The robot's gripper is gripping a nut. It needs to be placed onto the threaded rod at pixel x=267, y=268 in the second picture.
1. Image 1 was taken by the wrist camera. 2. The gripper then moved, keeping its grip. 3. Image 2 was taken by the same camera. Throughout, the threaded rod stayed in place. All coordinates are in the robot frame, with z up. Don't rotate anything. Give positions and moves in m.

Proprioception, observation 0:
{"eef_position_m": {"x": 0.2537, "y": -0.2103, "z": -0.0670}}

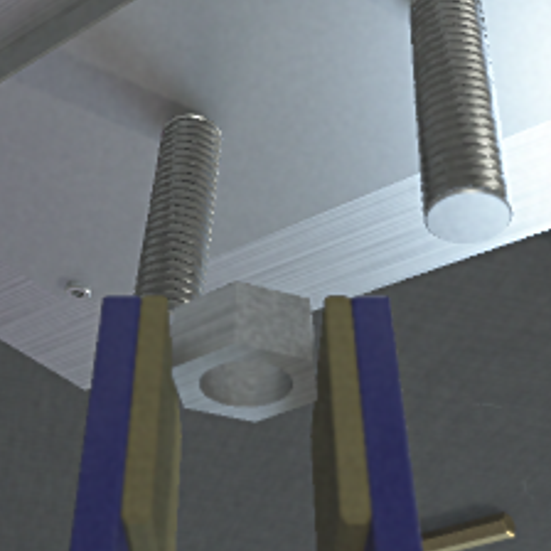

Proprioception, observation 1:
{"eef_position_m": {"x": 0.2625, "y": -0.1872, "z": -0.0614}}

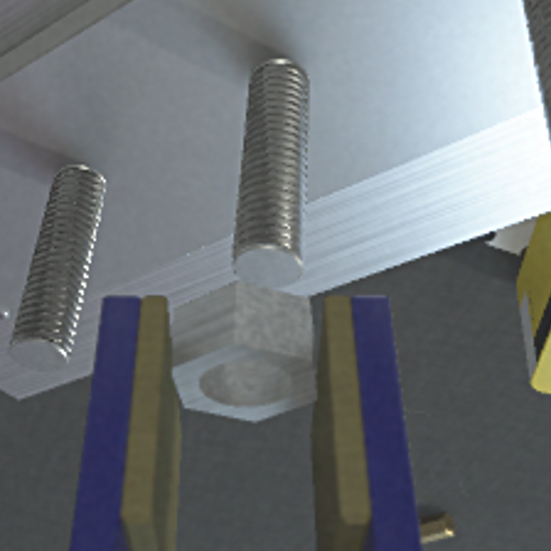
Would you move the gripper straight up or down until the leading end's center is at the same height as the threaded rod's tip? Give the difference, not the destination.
{"x": 0.0000, "y": 0.0000, "z": -0.0100}

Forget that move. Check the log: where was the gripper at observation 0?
{"x": 0.2537, "y": -0.2103, "z": -0.0670}
